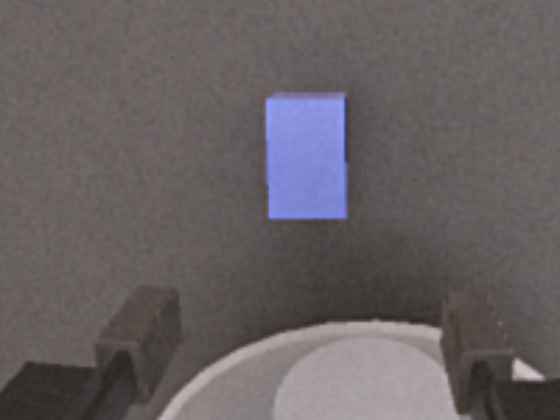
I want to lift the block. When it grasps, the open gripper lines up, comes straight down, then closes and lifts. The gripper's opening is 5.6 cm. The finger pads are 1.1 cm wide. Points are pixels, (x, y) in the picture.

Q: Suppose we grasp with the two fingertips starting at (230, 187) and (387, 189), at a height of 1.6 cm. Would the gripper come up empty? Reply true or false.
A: false
